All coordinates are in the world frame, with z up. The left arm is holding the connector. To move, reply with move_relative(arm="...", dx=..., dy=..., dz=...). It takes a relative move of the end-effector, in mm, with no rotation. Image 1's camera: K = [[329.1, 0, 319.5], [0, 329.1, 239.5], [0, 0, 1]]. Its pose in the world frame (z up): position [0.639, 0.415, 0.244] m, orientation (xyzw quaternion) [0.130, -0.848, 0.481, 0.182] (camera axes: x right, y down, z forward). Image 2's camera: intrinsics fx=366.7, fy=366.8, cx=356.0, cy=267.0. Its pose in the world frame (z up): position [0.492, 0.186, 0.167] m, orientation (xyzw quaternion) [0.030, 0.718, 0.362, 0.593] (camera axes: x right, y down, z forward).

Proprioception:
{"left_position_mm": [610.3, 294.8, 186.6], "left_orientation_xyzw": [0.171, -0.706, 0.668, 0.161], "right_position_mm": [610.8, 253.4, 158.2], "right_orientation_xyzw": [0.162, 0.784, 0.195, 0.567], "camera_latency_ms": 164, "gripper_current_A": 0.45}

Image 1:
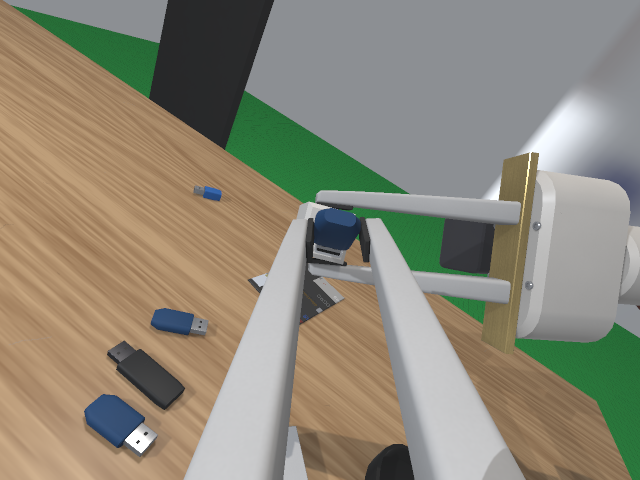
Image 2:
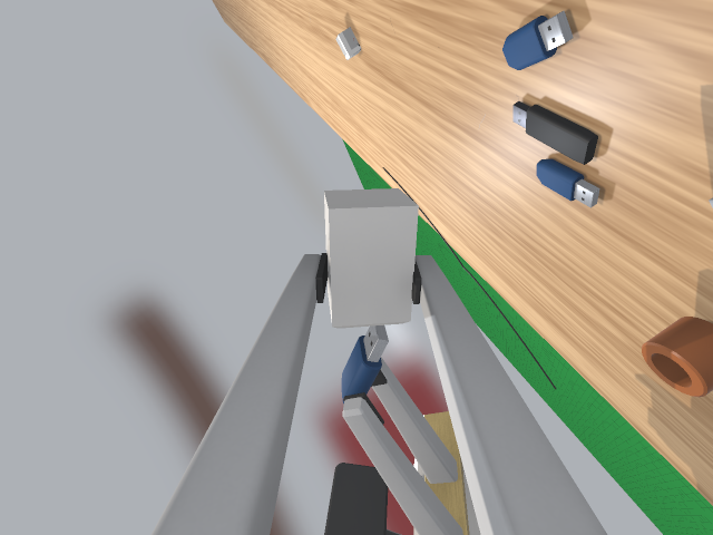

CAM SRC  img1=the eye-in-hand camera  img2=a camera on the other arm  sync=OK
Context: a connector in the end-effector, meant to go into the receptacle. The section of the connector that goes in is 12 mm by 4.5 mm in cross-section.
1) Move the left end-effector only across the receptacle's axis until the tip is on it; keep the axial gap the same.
move_relative(arm="left", dx=-2.4, dy=0.4, dz=-0.8)
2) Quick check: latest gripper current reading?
0.45 A
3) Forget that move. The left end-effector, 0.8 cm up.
move_relative(arm="left", dx=0.0, dy=0.0, dz=8.0)
